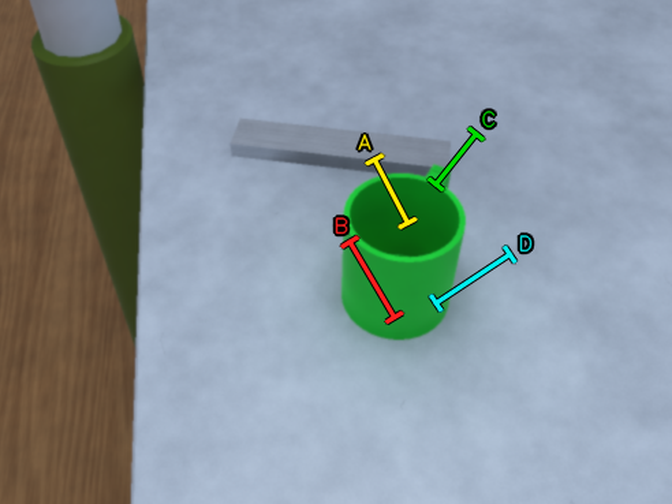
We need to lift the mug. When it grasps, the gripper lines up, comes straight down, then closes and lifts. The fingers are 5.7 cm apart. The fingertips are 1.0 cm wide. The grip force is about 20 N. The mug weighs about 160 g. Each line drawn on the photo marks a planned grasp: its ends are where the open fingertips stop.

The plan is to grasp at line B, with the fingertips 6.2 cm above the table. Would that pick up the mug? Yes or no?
No
